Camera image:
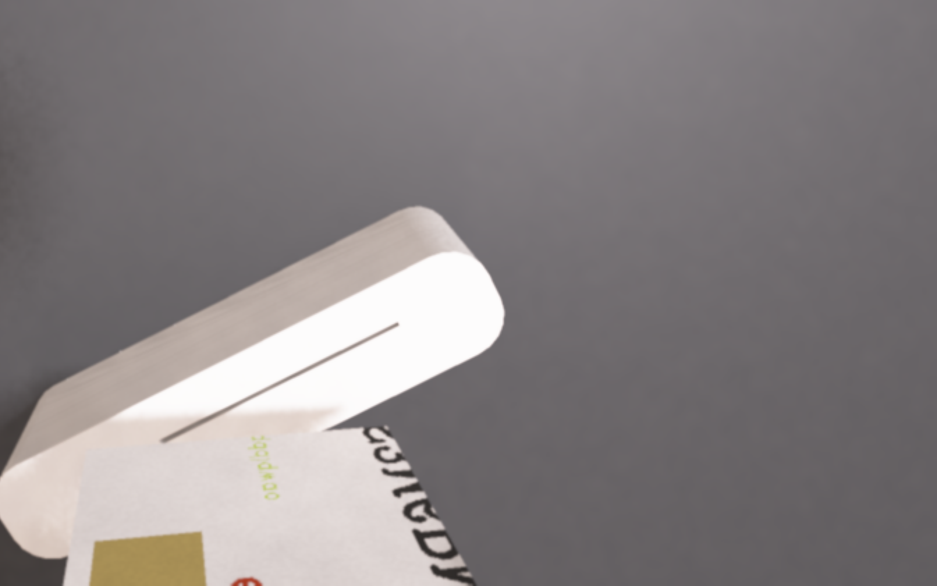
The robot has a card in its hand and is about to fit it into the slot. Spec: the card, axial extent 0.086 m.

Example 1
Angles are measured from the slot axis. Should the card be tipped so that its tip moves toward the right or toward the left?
Its tip should move toward the right.
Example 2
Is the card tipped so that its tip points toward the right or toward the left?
Its tip points toward the left.
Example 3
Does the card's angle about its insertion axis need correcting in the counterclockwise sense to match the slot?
Yes.
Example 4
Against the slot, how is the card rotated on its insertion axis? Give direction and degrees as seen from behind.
Clockwise 27°
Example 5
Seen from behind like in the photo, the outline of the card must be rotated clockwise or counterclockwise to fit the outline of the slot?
counterclockwise
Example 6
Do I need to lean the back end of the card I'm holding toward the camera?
No.
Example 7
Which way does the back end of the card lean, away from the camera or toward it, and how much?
Toward the camera, 2 degrees.
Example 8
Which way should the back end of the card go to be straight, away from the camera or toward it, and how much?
Away from the camera, 2 degrees.
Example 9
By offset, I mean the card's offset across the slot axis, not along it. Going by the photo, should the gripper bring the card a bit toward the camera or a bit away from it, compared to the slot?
A bit toward the camera, 1.2 mm.
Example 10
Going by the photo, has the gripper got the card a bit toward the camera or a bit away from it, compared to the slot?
A bit away from the camera, 1.2 mm.
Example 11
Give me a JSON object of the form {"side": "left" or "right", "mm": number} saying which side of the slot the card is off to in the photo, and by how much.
{"side": "left", "mm": 7.6}
